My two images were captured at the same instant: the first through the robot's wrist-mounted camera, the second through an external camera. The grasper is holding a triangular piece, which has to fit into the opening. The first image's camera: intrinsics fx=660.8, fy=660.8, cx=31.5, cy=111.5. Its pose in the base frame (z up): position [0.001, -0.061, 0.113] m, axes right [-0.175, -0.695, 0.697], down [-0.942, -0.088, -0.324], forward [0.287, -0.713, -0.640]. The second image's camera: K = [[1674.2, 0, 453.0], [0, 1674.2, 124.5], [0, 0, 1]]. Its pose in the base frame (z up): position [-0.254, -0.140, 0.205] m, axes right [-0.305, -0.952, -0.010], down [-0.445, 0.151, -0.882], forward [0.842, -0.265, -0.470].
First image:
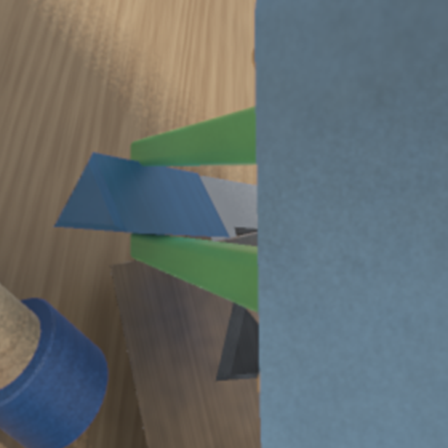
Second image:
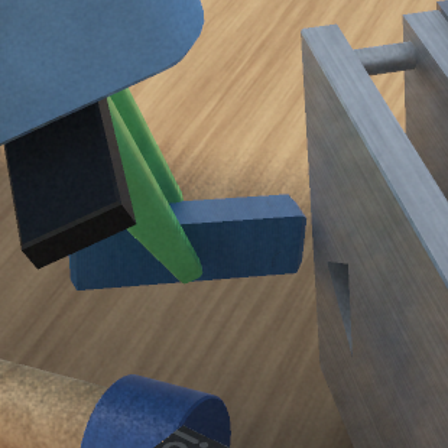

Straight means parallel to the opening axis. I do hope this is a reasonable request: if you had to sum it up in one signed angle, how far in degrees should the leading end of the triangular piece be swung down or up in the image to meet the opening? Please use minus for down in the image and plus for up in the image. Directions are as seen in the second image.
+6°

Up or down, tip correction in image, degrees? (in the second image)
Up 6°

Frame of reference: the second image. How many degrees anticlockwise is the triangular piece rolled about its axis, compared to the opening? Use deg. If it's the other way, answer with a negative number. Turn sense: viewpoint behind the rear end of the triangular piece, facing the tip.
-16

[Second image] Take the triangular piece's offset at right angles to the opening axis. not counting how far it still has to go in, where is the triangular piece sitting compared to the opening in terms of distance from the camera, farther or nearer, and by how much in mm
farther, 26 mm

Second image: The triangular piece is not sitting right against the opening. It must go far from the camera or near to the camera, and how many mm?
Near to the camera, by 26 mm.

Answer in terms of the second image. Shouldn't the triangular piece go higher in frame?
No
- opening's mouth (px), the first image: [249, 349]
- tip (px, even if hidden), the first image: [199, 214]
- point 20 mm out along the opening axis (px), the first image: [199, 367]
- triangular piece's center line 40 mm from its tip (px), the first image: [97, 204]
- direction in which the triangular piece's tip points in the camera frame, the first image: [0.64, 0.16, 0.75]
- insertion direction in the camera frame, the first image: [0.70, 0.09, 0.71]
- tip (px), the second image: [301, 227]
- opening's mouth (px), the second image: [342, 294]
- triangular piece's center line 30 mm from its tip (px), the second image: [141, 238]
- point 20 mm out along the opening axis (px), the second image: [229, 315]
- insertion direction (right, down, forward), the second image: [0.95, -0.15, 0.26]
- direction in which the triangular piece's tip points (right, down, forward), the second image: [0.96, -0.06, 0.26]
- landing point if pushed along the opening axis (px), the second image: [304, 226]
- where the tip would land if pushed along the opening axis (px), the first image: [200, 214]

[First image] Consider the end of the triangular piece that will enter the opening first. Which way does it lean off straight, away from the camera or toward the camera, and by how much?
Away from the camera, 5°
